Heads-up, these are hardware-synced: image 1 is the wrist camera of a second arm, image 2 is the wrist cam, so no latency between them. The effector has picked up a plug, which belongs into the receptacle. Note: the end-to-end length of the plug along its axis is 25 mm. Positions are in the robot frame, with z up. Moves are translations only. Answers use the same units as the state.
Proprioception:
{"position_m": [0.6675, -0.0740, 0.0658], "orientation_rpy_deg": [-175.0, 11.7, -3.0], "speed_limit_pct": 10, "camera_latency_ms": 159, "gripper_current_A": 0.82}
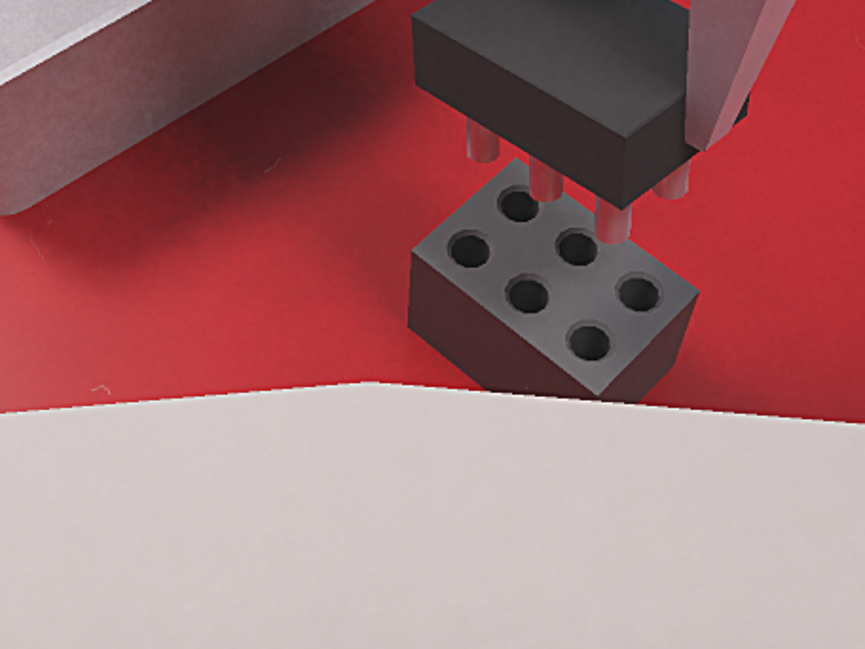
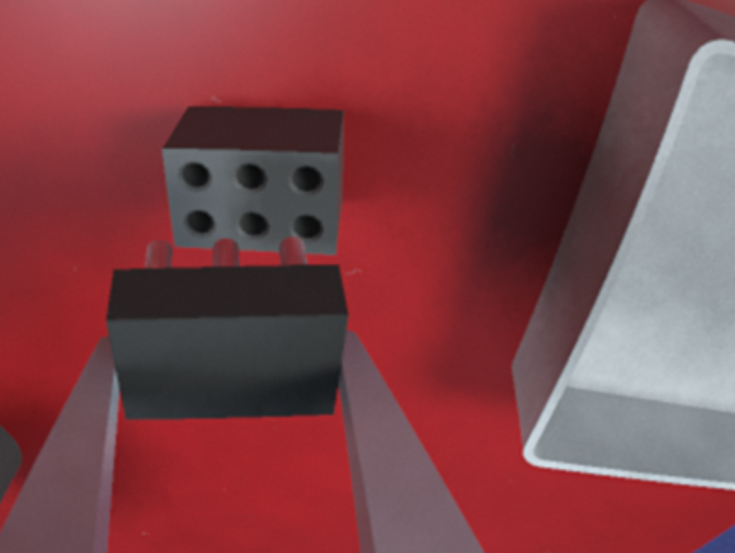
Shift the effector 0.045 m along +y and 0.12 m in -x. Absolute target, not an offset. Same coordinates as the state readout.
[0.5475, -0.0290, 0.0658]
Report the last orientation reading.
[-175.0, 11.7, -3.0]
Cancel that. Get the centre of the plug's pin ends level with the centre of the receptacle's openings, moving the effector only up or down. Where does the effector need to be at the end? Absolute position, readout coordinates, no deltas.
[0.6675, -0.0740, 0.0391]
